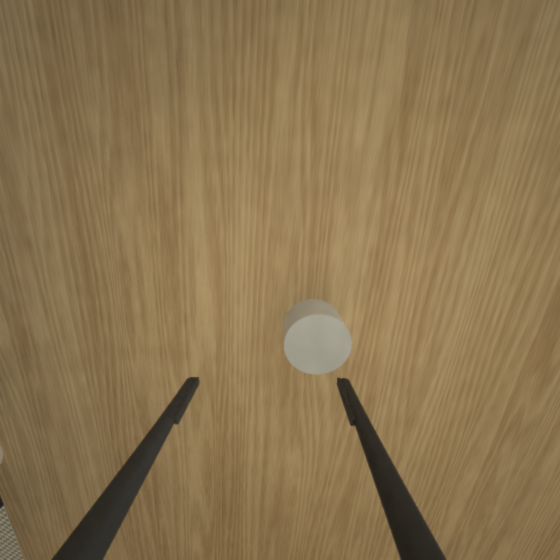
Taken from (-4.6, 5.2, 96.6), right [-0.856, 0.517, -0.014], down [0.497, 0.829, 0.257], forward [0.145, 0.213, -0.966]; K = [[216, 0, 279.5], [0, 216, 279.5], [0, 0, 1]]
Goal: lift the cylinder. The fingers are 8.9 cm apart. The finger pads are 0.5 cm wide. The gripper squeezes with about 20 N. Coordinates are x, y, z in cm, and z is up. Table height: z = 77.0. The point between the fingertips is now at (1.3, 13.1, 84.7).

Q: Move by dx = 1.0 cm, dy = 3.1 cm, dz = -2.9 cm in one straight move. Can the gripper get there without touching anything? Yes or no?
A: Yes
